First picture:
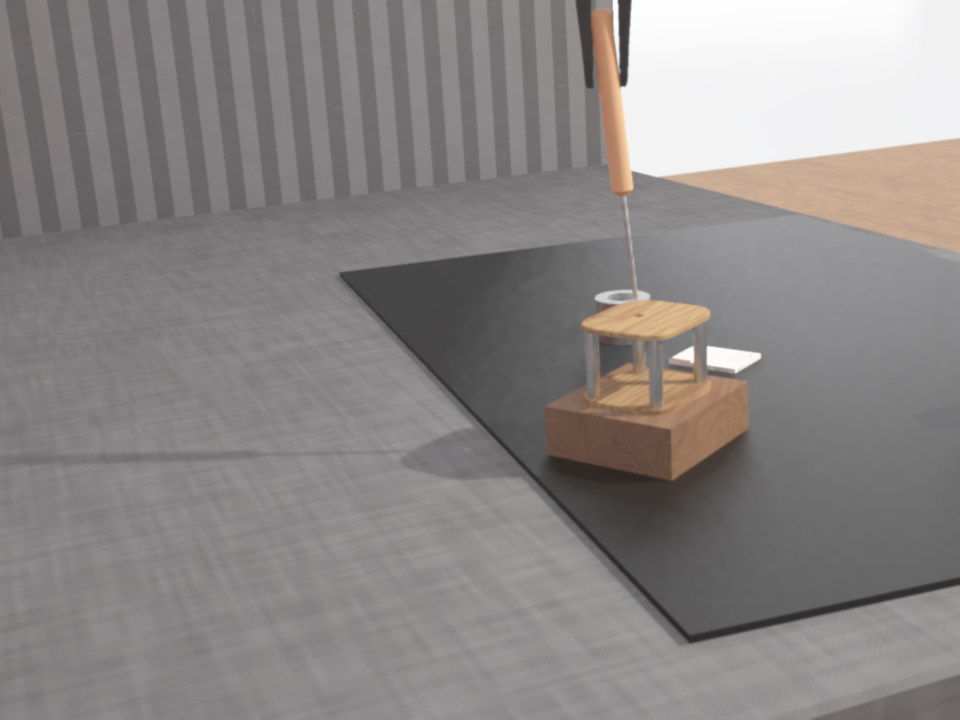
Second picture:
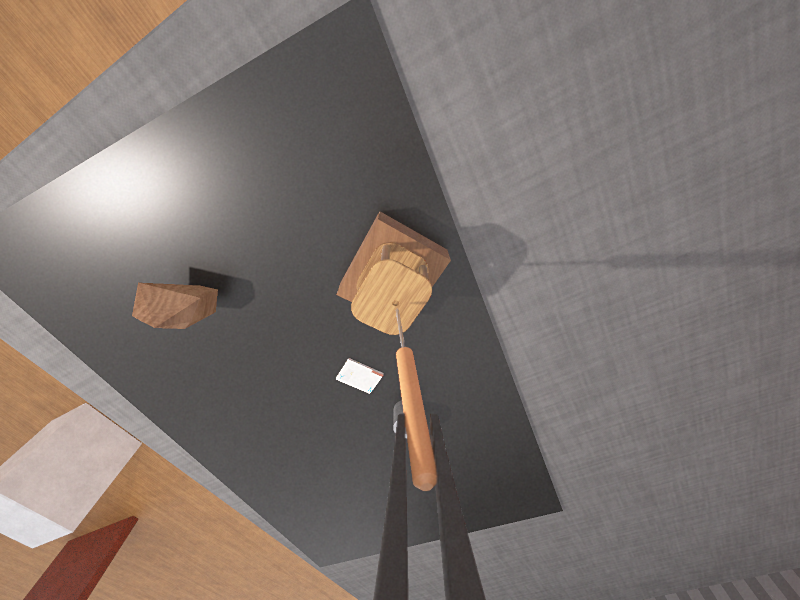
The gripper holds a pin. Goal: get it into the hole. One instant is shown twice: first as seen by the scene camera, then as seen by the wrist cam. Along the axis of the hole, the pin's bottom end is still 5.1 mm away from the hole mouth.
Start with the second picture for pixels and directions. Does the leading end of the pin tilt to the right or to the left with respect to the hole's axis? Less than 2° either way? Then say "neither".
left
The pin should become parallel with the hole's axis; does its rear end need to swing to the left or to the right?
left
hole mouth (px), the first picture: (638, 315)
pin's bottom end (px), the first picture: (636, 301)
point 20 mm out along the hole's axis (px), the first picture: (636, 260)
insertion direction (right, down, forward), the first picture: [0.06, 0.96, 0.29]
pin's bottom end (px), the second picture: (396, 308)
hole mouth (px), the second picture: (395, 303)
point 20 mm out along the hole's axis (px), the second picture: (395, 322)
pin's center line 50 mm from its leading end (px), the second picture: (406, 367)
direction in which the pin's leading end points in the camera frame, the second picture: [-0.09, -0.48, 0.87]
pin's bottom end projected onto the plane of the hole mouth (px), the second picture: (397, 303)
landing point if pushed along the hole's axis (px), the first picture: (636, 315)
